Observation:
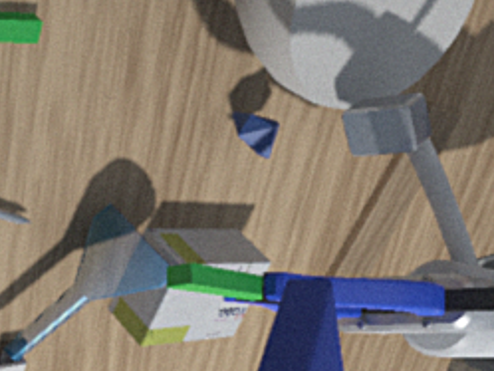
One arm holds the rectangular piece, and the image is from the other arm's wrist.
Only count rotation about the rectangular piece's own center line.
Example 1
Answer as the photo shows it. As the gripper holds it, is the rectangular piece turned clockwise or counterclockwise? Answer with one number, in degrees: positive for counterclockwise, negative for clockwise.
+5
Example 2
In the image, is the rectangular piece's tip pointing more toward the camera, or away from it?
Toward
